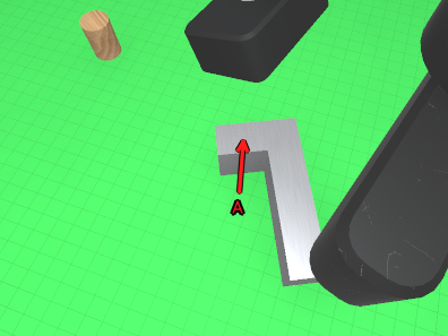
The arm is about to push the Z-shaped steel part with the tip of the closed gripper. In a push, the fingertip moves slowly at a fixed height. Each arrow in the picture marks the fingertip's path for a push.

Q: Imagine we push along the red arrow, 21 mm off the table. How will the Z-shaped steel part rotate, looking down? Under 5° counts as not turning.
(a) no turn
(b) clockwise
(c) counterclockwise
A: b

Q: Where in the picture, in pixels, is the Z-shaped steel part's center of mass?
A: (289, 199)

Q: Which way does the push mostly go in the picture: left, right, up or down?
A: up

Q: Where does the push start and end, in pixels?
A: From (239, 191) to (243, 141)
